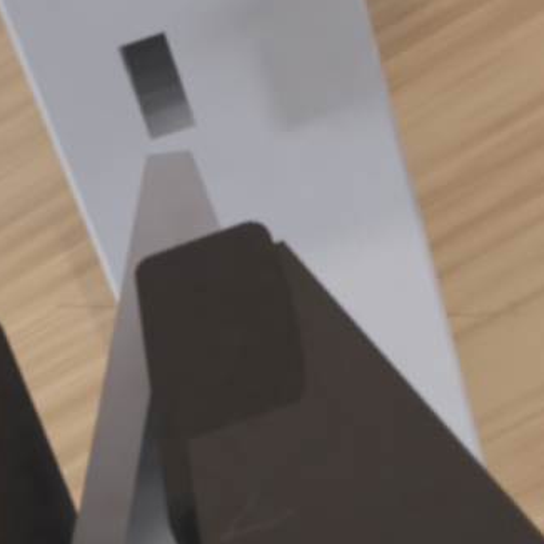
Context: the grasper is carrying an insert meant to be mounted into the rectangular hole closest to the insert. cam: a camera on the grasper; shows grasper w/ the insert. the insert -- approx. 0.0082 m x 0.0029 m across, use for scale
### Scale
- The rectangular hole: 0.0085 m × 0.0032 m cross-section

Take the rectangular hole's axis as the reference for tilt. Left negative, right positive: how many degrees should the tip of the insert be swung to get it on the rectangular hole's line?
-19.6°

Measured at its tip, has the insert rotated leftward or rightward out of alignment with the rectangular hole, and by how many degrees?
Rightward, 19.6°

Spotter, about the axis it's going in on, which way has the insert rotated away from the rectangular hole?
Counterclockwise

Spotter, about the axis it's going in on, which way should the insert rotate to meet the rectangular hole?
Clockwise

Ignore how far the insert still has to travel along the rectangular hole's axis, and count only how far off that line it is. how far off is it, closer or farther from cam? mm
farther, 3.6 mm
